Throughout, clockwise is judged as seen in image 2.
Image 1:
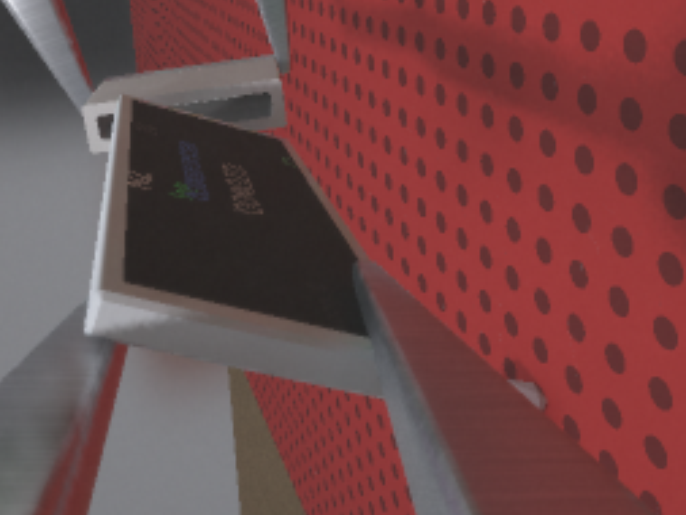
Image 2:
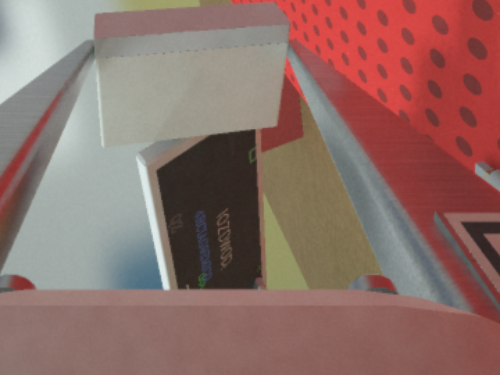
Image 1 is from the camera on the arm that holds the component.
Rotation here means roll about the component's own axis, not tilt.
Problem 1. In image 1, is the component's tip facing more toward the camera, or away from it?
Away
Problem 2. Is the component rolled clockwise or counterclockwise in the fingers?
Counterclockwise
